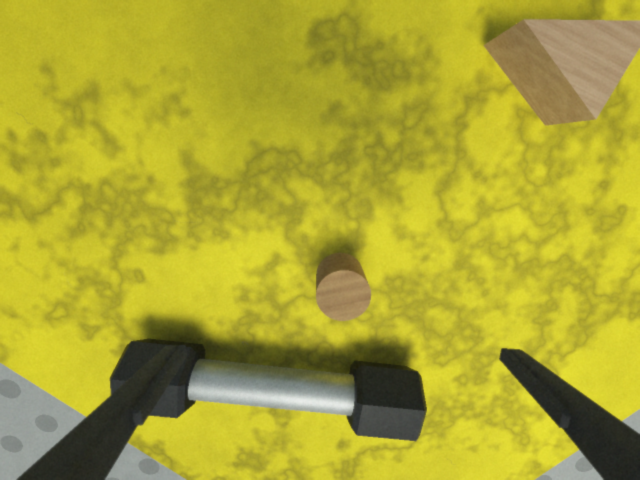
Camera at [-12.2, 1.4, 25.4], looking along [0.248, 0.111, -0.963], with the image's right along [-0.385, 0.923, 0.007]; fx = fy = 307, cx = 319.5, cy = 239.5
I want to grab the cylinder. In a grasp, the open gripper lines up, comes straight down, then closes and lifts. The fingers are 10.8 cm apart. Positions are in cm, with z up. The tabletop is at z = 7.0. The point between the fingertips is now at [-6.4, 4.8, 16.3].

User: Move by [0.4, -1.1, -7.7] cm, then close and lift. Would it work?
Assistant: No.
